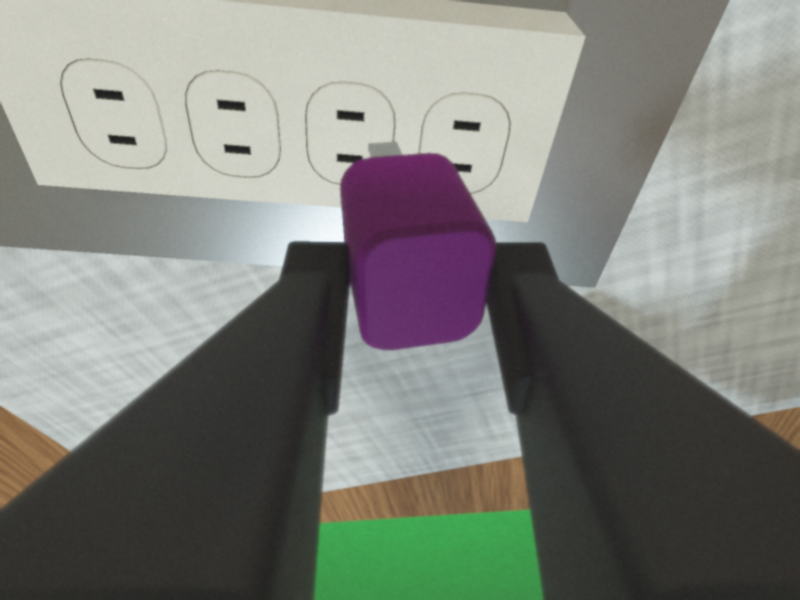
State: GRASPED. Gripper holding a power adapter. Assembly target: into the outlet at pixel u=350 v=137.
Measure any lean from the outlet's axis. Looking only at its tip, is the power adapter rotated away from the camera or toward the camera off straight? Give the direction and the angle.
Away from the camera, 2.8°
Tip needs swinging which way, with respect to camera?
Toward the camera.
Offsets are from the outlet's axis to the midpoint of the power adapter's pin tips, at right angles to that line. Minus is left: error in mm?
9 mm
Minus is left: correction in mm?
-9 mm
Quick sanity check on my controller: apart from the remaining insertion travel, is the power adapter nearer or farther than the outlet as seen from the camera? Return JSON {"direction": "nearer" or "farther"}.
{"direction": "nearer"}
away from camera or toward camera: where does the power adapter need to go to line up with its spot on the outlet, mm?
away from camera, 9 mm
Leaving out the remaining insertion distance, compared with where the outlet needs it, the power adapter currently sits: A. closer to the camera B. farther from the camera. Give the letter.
A
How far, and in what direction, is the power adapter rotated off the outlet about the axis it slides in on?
4.0 degrees counterclockwise
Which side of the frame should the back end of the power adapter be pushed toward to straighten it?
Left
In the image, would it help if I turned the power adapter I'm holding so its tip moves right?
Yes
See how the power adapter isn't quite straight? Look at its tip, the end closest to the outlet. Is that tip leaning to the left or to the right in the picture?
Left
